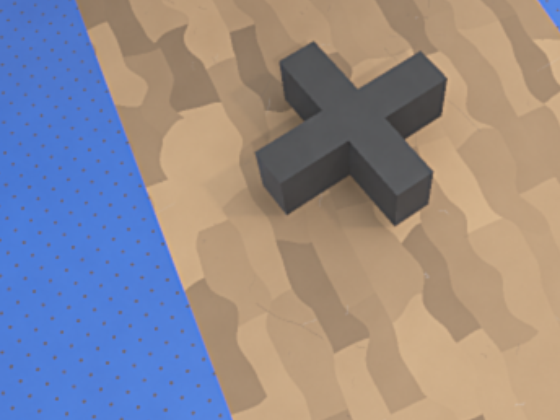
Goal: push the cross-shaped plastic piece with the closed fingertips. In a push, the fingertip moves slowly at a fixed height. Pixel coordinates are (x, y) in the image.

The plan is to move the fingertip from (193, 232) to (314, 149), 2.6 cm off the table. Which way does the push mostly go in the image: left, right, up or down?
right

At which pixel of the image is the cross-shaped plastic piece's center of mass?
(353, 132)

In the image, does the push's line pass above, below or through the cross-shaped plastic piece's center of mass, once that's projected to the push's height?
Through it

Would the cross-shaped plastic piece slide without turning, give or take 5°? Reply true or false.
true
